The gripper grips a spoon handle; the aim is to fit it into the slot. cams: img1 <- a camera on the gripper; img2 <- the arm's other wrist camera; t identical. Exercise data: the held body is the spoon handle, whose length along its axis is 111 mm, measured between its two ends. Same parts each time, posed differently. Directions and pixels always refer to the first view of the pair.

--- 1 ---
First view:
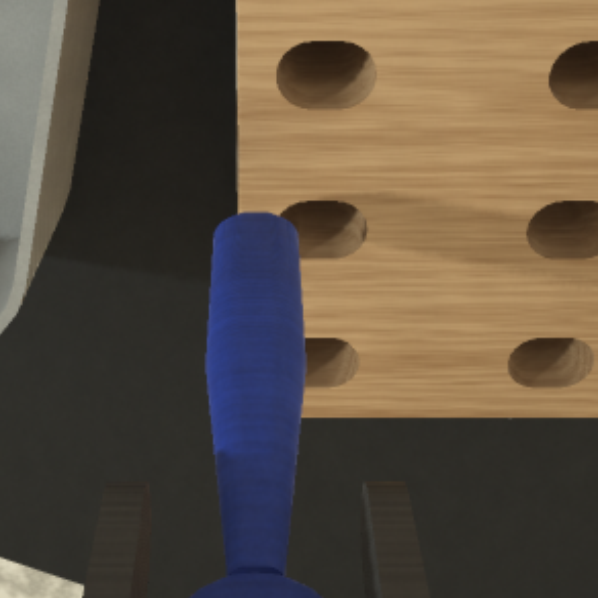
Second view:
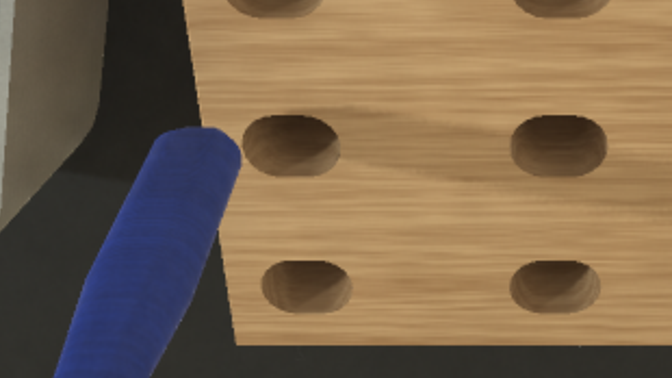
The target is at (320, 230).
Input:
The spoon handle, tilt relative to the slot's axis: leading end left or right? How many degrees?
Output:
0°

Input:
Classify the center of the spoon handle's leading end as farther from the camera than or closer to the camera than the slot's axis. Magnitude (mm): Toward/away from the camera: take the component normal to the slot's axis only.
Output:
Closer, 8.1 mm

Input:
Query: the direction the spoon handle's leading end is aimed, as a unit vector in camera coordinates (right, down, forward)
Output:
[0.00, -0.46, 0.89]

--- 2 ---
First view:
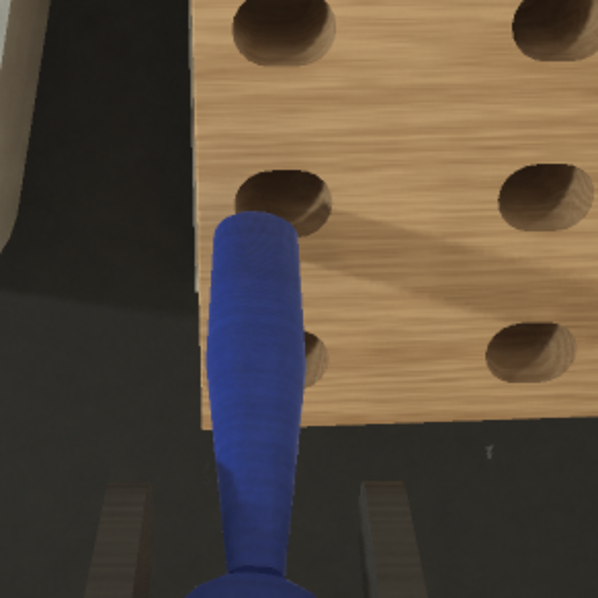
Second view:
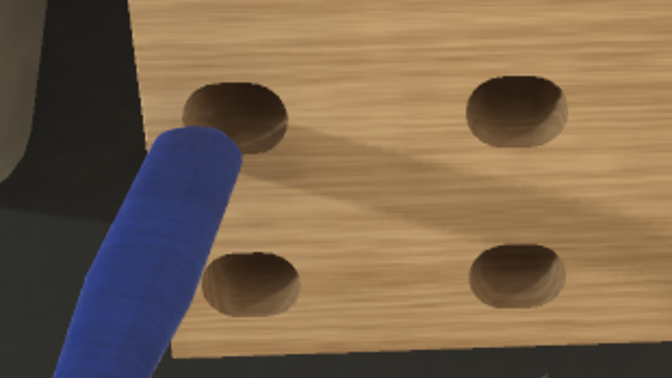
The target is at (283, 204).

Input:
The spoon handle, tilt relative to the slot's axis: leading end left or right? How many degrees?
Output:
Right, 4°

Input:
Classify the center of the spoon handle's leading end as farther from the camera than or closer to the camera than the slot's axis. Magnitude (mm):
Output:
Farther, 2.1 mm

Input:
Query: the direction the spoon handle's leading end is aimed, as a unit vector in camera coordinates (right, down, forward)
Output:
[0.00, -0.46, 0.89]

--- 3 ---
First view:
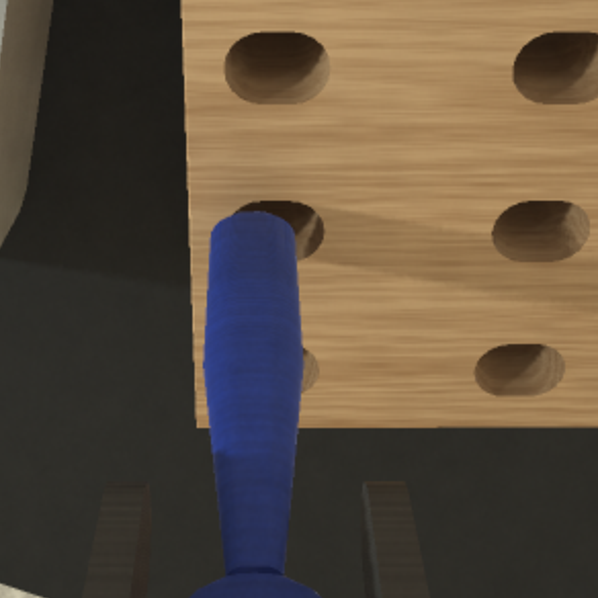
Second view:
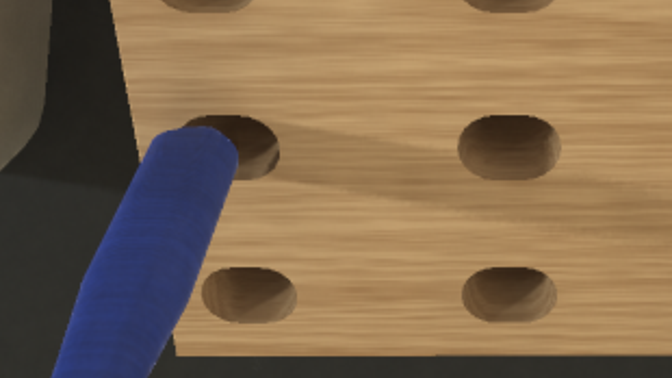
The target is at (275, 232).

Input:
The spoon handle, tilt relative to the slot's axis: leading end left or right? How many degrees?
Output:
0°

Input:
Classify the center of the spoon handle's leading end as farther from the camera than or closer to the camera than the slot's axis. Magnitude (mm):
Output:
Closer, 2.4 mm

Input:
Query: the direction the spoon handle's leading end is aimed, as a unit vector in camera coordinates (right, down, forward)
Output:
[-0.01, -0.46, 0.89]

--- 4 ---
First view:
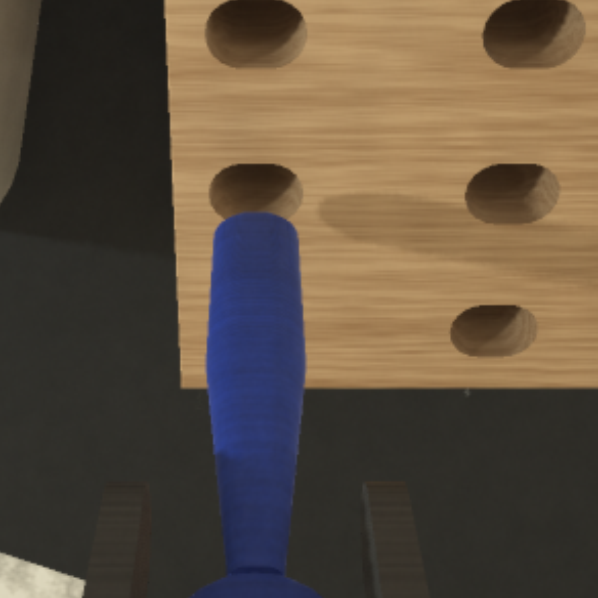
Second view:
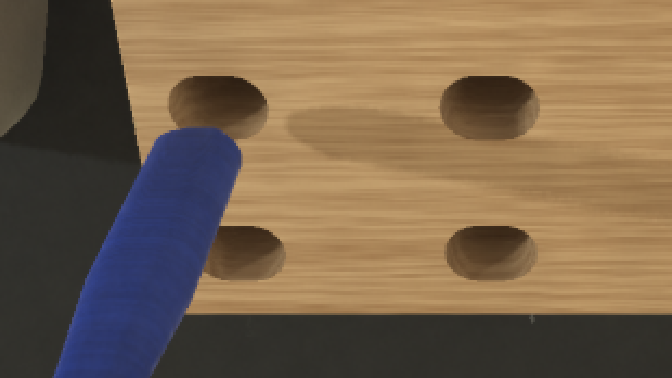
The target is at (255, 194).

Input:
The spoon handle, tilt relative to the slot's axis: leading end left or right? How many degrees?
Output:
0°

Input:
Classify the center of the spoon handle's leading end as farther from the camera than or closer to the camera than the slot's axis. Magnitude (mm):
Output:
0.0 mm

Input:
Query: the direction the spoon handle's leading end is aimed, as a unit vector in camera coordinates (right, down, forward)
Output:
[0.00, -0.46, 0.89]
